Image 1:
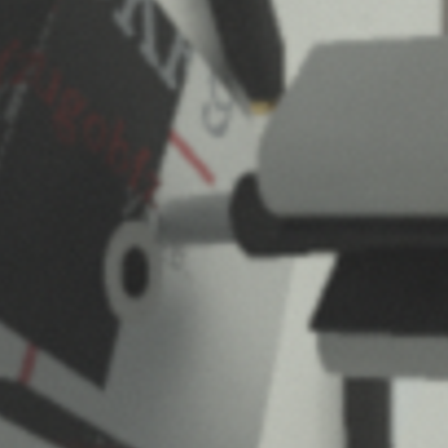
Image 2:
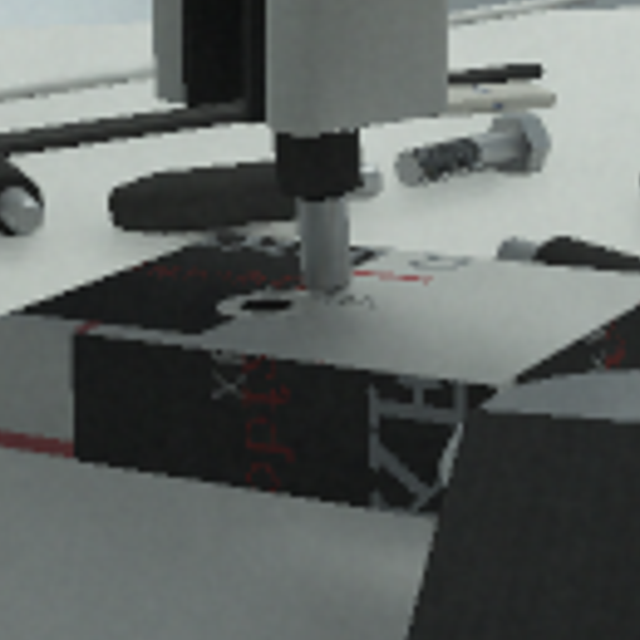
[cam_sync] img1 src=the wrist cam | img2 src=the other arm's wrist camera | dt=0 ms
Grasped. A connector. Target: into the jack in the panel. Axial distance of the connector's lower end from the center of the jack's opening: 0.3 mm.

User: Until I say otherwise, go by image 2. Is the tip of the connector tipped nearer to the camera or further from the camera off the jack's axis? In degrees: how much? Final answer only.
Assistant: Nearer, 3°
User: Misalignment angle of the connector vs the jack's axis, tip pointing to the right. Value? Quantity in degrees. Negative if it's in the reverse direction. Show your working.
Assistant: Tip at (328, 290)
10 mm back along its center line: (321, 198)
If it were straight, that would be at (325, 199)
The difference has a component of 4.2 px to the left
At about 9.21 px/mm, that's 4.2 / 9.21 = 0.5 mm
Its tail end leans asin(0.5 / 10) = 3° that way, so its tip points to the right
Answer: 3
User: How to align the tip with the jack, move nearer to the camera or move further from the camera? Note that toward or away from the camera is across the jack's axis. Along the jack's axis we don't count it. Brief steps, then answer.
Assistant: Image 2: tip at (328, 290), jack at (267, 305)
Image 1: tip at (167, 223), jack at (135, 272)
Let g be the gap along the axis, d the offset away from image 2's camera, and s the offset to the right in image 2
s ≈ 6.6 mm
In image 2 it looks 1.4 mm out along the axis: 0.97 g + 0.24 d = 1.4
In image 1 it looks -5.4 mm across the axis (down is positive): -0.99 d - 0.11 s = -5.4
Solving: g = 0.3 mm, d = 4.7 mm
Answer: Nearer
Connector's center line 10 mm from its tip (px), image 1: (244, 216)
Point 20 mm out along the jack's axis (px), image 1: (305, 272)
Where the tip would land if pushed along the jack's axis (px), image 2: (328, 293)
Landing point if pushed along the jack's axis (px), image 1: (165, 223)
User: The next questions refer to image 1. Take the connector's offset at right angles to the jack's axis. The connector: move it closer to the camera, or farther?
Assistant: Closer
